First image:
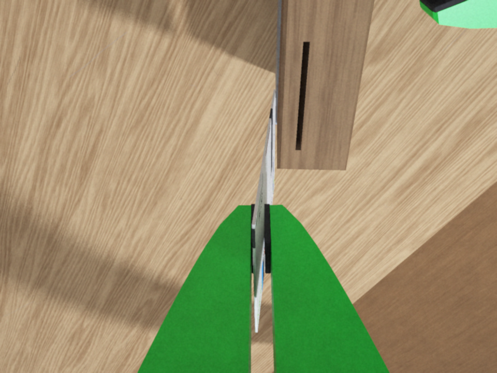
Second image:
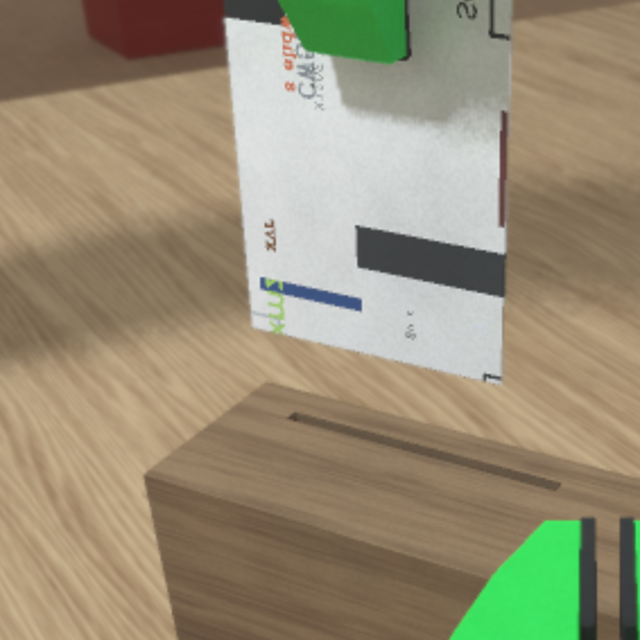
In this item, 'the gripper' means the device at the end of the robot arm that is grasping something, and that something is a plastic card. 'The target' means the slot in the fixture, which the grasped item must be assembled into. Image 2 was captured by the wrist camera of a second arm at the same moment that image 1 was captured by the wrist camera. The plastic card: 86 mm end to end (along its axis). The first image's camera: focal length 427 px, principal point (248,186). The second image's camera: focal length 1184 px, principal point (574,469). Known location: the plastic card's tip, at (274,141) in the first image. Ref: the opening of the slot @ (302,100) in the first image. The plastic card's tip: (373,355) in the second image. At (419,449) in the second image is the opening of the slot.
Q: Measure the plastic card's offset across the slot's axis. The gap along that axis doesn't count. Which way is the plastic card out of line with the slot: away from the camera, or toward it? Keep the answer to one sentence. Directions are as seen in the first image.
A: It is out of line away from the camera.

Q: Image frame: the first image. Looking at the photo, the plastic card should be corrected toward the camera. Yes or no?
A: Yes

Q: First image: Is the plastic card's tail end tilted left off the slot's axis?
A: Yes

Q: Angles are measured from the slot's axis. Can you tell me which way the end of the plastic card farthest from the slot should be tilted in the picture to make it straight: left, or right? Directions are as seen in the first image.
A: Right

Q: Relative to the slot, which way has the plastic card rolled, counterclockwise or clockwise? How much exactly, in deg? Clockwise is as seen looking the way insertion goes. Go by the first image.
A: 1.1 deg counterclockwise

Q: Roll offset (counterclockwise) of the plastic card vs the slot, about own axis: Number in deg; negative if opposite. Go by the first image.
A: 1.1
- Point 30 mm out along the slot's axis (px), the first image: (305,134)
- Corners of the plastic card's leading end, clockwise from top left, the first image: (273,92), (275,92), (274,183), (272,183)
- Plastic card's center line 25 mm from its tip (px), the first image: (269,172)
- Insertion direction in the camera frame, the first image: [0.05, -0.63, 0.78]
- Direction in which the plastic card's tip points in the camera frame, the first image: [0.12, -0.62, 0.77]
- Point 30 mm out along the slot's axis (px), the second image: (412,301)
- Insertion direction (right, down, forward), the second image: [-0.03, 0.83, 0.56]
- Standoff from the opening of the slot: 9.6 mm
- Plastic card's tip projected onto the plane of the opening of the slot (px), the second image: (376,398)
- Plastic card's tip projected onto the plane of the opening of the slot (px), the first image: (274,130)
